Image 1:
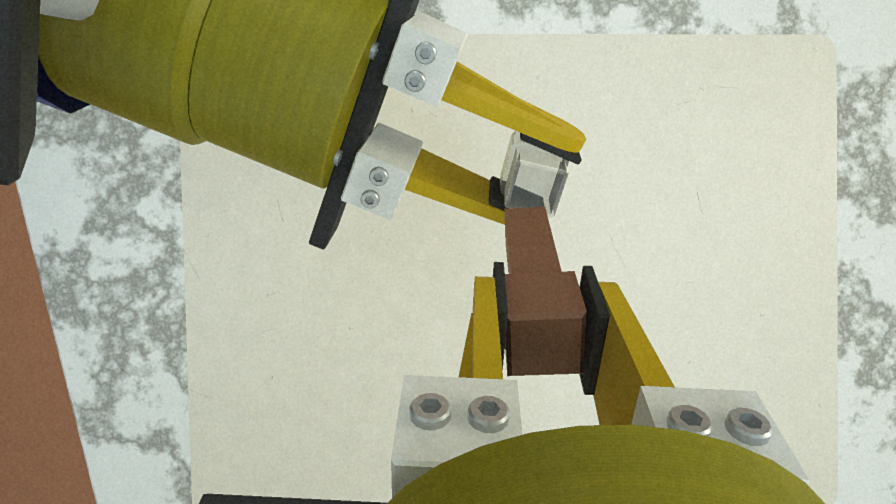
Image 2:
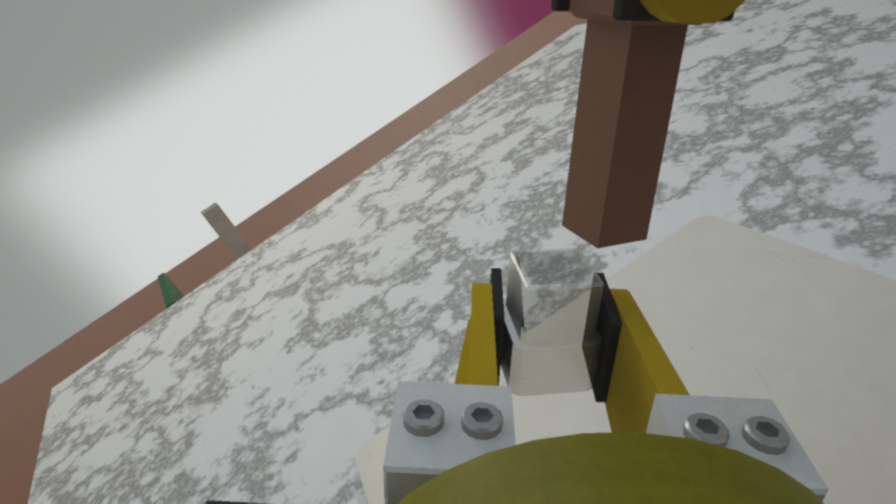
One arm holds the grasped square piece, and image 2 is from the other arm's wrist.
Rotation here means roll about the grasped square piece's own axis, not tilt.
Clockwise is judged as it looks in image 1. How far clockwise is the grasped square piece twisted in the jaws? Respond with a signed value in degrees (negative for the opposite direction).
-6
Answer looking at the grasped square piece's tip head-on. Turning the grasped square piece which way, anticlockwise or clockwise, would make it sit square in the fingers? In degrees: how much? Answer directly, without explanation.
6 degrees anticlockwise
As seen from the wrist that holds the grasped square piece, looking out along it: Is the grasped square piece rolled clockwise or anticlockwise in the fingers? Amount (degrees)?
6 degrees anticlockwise
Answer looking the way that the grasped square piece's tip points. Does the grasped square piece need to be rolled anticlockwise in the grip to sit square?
No
